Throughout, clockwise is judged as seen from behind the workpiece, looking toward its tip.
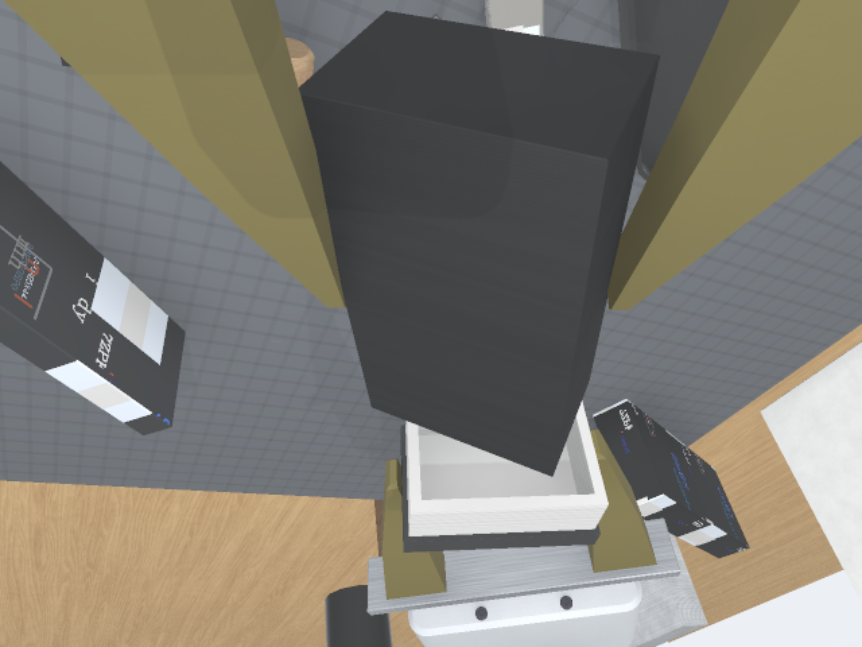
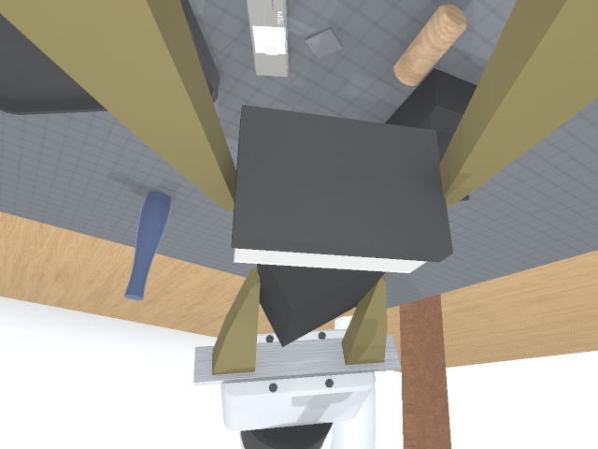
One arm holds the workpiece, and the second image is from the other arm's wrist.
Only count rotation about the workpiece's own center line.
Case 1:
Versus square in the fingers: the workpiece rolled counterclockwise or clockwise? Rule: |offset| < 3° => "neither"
clockwise

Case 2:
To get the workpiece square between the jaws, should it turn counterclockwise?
yes
